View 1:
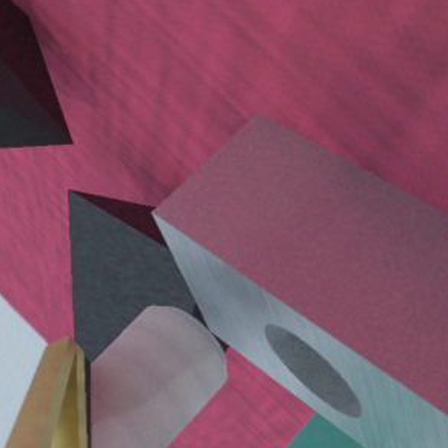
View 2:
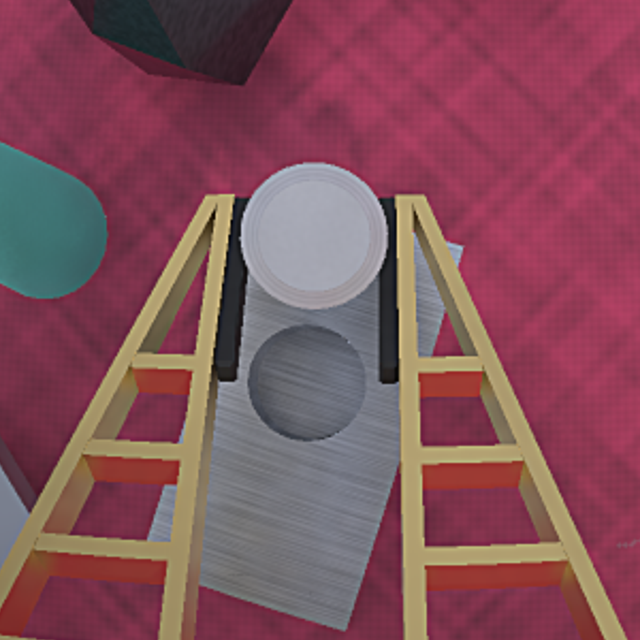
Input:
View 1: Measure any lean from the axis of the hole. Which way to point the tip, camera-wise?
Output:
Toward the camera.
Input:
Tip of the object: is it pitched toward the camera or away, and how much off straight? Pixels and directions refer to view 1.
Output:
Away, 9°
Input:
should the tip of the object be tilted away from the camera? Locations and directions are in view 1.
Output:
no
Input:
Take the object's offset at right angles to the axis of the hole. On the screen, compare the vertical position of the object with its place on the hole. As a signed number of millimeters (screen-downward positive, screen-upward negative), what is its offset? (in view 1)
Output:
-14.8 mm
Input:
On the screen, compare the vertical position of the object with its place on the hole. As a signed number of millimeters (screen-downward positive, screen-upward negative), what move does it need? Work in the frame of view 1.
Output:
+14.8 mm
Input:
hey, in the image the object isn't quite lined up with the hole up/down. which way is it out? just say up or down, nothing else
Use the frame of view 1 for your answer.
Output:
up
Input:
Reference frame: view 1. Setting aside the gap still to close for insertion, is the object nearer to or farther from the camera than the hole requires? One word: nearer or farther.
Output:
farther
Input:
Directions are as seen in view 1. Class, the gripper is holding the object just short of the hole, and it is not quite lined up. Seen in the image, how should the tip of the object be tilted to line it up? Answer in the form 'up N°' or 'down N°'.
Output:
down 3°
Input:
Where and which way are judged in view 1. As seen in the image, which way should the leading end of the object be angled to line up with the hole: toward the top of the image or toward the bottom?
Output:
bottom
